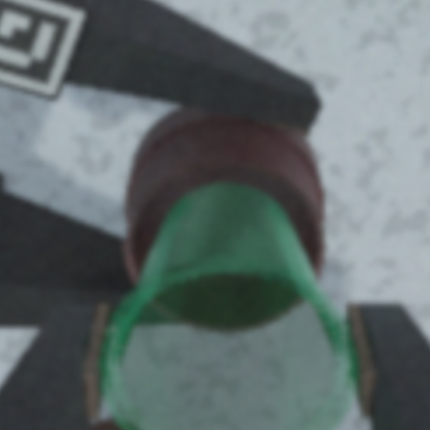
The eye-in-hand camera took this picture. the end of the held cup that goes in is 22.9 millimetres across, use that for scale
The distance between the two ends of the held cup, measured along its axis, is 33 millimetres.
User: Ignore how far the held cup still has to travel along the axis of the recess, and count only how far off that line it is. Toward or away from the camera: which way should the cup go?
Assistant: Away from the camera
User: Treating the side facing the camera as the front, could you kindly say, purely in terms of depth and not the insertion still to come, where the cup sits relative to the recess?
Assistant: In front of it
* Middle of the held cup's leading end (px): (226, 242)
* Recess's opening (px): (225, 249)
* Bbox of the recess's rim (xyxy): [131, 166, 318, 327]
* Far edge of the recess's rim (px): (226, 327)
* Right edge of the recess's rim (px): (319, 249)
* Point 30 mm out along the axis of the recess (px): (226, 365)
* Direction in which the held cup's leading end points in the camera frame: [0.03, -0.33, 0.94]
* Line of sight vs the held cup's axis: 33 deg
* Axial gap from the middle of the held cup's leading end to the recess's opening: 4.9 mm
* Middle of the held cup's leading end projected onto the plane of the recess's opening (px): (226, 226)
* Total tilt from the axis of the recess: 0 deg
